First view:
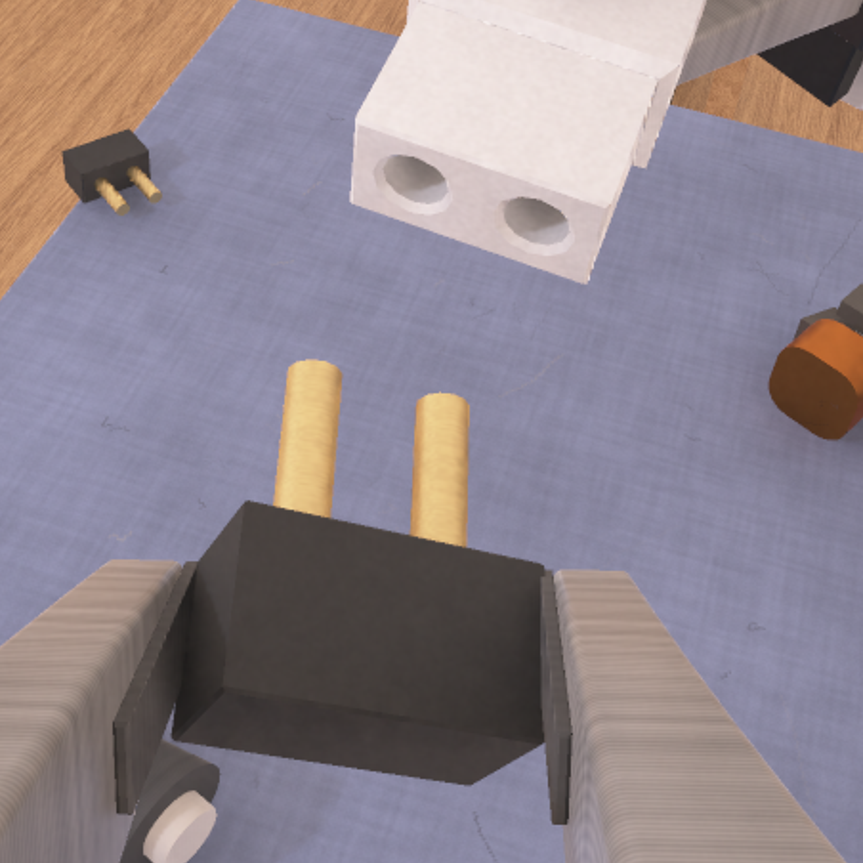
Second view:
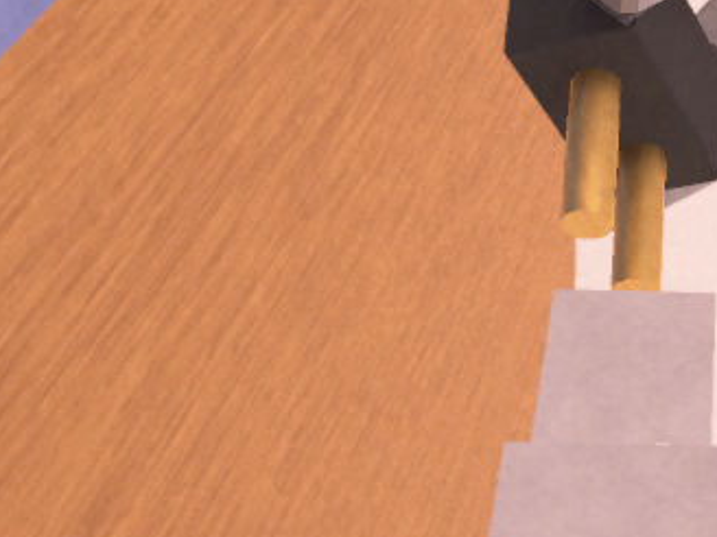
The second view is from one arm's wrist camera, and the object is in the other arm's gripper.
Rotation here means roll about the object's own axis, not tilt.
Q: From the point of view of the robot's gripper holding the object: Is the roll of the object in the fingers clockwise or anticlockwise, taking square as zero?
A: clockwise

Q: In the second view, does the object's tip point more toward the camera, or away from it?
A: toward

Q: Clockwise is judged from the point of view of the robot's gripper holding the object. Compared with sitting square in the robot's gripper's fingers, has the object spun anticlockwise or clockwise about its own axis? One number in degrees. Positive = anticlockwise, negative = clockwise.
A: -24.5

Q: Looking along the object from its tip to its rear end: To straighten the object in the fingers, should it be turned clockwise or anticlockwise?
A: clockwise
